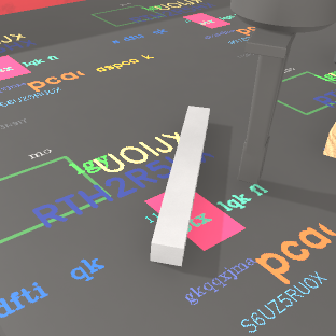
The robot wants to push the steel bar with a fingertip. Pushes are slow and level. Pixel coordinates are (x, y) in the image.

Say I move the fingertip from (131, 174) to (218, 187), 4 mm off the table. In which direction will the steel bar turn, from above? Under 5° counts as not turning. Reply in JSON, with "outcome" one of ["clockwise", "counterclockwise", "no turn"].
{"outcome": "counterclockwise"}
